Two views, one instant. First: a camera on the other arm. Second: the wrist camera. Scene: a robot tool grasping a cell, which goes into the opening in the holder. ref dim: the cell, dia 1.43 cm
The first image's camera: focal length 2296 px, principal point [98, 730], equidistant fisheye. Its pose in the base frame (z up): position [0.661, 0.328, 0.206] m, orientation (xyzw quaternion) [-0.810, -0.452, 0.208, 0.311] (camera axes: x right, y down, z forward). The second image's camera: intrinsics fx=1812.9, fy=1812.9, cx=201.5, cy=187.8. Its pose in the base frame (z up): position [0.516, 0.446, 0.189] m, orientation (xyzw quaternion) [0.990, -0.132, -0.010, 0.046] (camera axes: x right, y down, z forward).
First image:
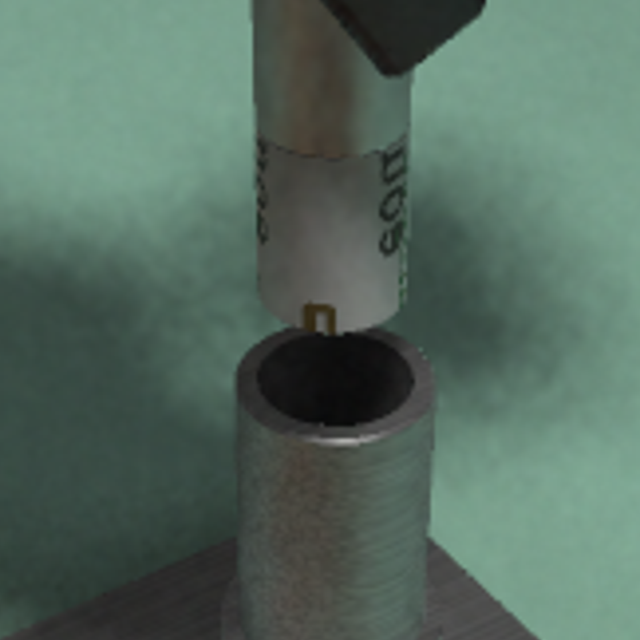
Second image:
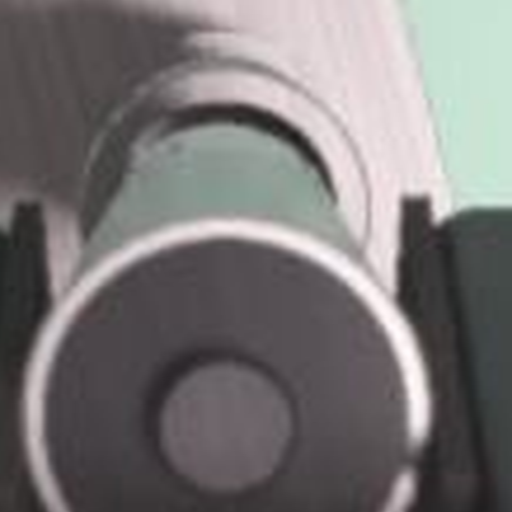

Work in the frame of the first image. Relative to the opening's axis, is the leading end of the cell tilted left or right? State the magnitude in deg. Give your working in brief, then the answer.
Leading end at [332, 292]
20 mm back along its center line: [332, 114]
If it were straight, that would be at [333, 114]
The difference has a component of 0.8 px left
At about 10.99 px/mm, that's 0.8 / 10.99 = 0.1 mm
Its rear end leans asin(0.1 / 20) = 0° that way
Answer: 0°
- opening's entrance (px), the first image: [335, 377]
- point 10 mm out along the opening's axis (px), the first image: [336, 295]
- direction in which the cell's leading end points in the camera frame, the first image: [0.06, 0.69, 0.72]
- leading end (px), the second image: [222, 239]
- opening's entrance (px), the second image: [224, 214]
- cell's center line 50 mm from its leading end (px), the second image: [225, 419]
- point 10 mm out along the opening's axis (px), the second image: [225, 231]
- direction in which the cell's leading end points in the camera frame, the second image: [0.01, -0.10, 1.00]
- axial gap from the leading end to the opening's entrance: 10.3 mm
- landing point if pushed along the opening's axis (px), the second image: [221, 220]
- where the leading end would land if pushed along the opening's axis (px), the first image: [331, 377]
